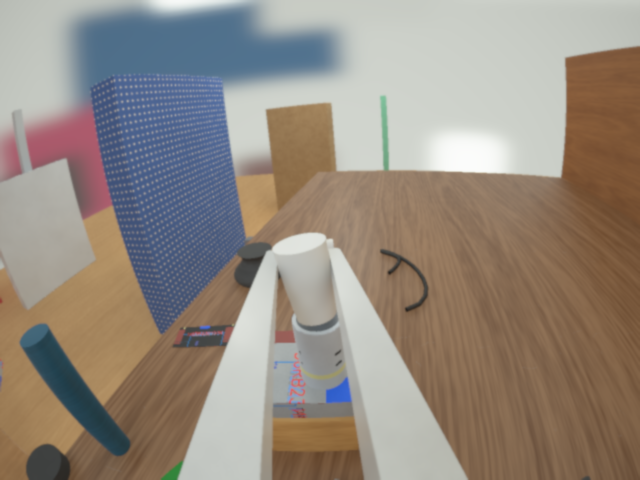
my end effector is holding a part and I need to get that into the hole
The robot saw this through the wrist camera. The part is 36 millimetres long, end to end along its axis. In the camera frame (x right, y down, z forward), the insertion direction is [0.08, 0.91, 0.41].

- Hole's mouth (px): [317, 317]
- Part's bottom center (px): [316, 313]
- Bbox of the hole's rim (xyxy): [295, 304, 339, 331]
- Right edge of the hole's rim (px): [339, 314]
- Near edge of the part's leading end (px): [317, 325]
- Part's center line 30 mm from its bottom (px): [302, 256]
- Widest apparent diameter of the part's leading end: 41 px
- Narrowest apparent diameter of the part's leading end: 22 px
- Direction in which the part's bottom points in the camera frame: [0.20, 0.92, 0.33]
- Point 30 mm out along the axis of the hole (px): [311, 266]

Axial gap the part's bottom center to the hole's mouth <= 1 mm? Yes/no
No
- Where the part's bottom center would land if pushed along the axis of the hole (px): [318, 326]
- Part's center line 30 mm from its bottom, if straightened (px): [310, 257]

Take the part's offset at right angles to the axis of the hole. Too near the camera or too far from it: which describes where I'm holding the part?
Too near the camera.

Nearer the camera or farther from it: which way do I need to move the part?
Farther from it.

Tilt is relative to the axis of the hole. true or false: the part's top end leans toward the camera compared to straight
false

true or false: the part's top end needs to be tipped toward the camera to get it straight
true

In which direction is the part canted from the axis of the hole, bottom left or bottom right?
Right
